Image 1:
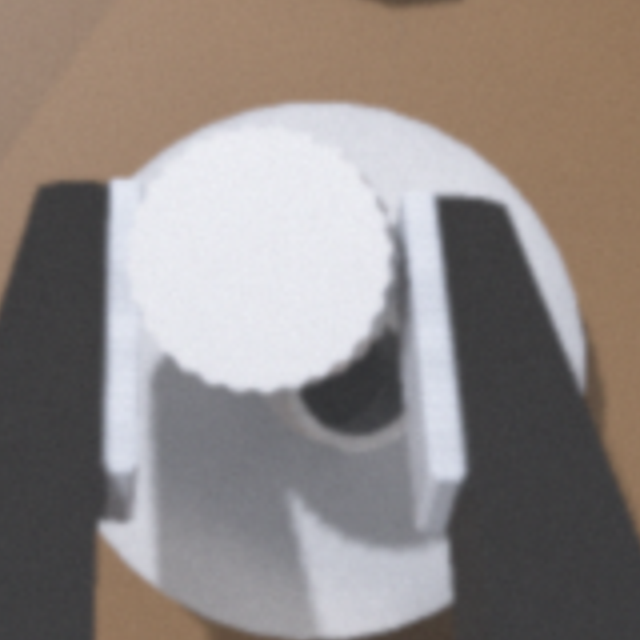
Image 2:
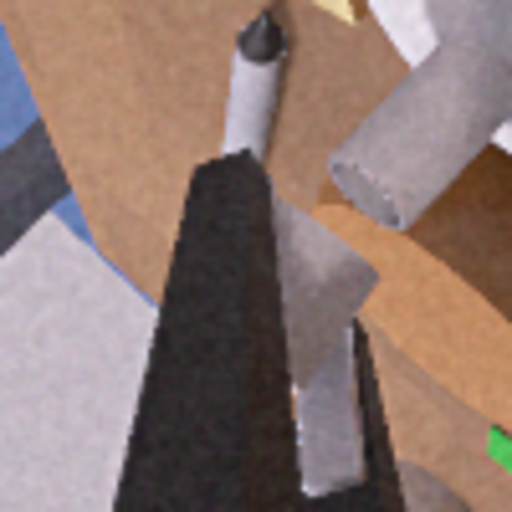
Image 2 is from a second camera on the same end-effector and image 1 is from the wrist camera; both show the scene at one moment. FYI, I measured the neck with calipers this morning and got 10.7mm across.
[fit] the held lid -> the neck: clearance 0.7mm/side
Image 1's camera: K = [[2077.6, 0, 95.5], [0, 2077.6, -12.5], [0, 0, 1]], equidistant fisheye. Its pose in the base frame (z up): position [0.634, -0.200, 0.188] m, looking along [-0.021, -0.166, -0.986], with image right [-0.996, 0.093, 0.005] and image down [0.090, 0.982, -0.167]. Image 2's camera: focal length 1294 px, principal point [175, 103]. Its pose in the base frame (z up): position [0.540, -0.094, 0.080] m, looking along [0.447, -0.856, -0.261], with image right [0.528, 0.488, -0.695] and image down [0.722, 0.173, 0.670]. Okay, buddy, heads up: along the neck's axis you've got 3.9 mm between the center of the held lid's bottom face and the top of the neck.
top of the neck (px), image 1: [357, 376]
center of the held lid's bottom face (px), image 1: [281, 266]
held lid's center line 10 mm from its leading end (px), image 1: [266, 261]
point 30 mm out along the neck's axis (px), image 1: [424, 385]
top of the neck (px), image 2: [365, 194]
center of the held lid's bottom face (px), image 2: [315, 233]
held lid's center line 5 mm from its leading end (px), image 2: [288, 271]
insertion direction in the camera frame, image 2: [0.69, -0.67, 0.26]
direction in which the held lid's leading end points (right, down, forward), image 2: [0.59, -0.79, 0.15]
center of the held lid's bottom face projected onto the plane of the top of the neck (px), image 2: [339, 208]
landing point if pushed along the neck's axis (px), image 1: [276, 268]
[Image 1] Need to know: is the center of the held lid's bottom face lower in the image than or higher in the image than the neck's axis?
higher
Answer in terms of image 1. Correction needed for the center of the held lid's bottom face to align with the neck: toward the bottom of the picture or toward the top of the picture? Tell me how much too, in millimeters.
7.9 mm down
